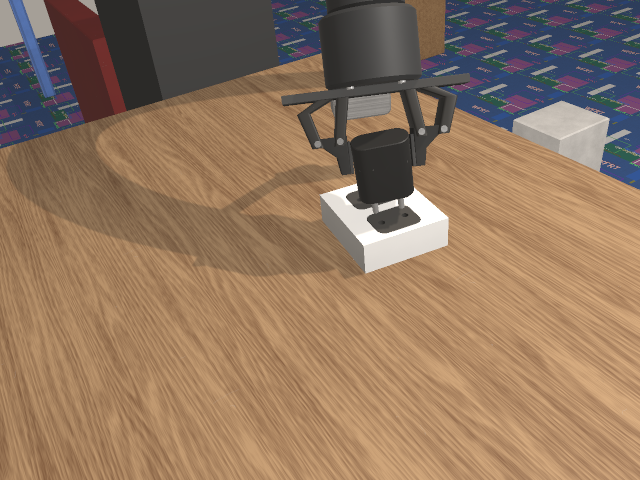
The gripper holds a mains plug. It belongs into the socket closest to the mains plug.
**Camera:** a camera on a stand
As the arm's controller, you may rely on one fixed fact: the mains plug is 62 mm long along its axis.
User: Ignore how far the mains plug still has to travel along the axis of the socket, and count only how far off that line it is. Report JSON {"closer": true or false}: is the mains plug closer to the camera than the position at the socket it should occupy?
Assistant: {"closer": false}

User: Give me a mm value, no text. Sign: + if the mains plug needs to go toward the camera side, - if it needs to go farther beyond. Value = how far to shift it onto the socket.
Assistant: 6

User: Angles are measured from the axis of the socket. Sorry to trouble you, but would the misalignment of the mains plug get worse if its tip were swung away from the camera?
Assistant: Yes

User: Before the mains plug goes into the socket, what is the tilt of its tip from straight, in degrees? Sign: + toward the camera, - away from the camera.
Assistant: -7°

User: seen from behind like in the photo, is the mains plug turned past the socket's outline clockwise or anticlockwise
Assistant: clockwise

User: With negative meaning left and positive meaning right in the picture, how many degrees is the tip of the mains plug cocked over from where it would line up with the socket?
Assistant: 4°

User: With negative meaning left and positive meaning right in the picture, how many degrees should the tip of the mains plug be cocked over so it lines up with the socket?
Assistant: -4°

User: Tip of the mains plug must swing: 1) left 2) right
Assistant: 1

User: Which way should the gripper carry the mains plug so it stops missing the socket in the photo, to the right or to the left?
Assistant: It should carry it to the right.

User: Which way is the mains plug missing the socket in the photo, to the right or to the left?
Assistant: It's missing it to the left.

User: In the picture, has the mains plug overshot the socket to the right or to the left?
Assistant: It has overshot to the left.
